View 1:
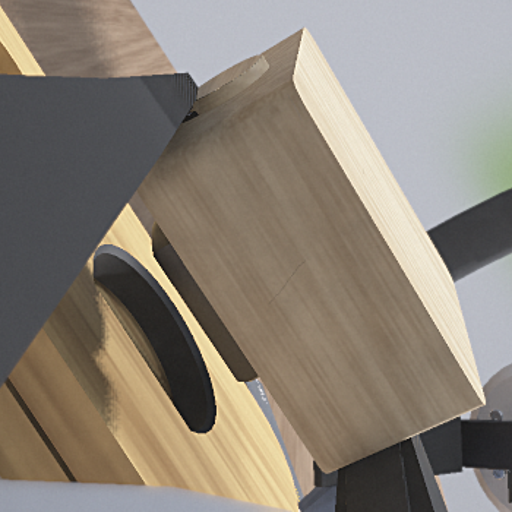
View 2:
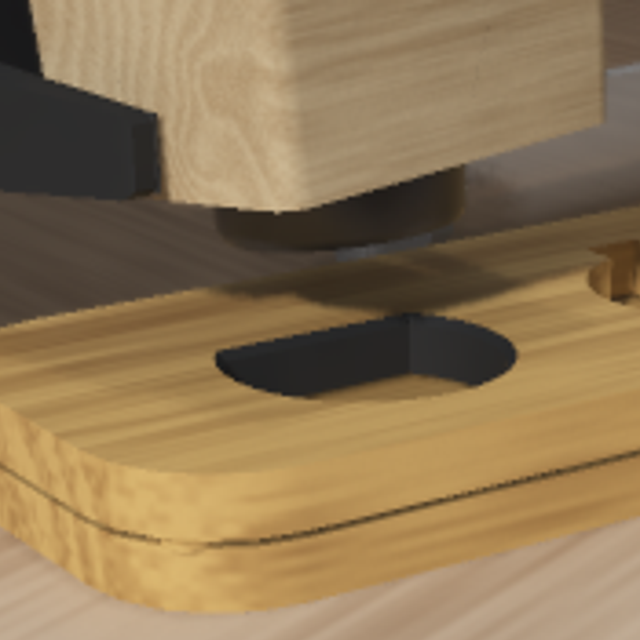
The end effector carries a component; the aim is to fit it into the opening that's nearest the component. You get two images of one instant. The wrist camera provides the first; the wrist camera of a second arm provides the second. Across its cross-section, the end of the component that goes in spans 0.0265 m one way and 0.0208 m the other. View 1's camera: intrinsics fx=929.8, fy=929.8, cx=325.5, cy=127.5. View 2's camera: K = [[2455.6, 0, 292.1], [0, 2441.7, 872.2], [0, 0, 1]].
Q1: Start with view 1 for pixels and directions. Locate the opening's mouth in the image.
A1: (157, 335)
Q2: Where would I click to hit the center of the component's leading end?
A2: (203, 295)
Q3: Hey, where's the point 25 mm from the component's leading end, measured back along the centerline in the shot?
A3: (363, 211)
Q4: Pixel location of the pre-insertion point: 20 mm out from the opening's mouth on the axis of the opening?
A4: (272, 264)
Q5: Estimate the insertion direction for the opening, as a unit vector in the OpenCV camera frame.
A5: [-0.85, 0.53, 0.06]
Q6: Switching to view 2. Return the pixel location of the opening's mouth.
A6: (365, 354)
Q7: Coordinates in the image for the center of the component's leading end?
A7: (342, 224)
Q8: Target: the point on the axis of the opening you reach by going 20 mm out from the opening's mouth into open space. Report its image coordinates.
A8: (364, 158)
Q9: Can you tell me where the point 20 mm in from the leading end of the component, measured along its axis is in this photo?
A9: (321, 24)
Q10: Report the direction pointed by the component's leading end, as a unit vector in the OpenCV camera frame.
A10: [0.11, 0.89, 0.44]
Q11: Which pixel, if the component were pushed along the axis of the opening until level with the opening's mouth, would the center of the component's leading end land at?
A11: (343, 330)
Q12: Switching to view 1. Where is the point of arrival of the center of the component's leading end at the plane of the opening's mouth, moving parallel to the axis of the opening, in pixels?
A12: (134, 338)
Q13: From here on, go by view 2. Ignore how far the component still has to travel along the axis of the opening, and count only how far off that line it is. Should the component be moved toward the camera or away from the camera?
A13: toward the camera
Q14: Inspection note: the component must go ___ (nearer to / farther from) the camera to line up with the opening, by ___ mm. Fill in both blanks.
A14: Nearer to, 8.4 mm
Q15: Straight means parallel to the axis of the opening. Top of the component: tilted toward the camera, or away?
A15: Away
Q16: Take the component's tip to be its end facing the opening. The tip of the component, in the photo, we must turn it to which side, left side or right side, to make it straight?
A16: left
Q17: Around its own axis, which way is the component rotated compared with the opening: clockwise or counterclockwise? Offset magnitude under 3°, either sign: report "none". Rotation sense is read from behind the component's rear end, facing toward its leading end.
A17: Counterclockwise
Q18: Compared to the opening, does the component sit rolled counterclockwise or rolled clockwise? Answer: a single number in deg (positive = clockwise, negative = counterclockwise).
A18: -10
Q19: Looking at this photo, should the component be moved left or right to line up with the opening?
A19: It should be moved right.
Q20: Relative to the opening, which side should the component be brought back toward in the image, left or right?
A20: Right
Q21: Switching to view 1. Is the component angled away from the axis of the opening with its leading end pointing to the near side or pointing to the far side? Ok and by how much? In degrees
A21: Far side, 5°
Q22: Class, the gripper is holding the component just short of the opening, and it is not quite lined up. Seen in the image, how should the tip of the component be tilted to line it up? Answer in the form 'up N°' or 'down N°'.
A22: down 4°
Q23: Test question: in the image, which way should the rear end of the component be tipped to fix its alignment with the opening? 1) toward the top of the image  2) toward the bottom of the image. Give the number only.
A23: 1
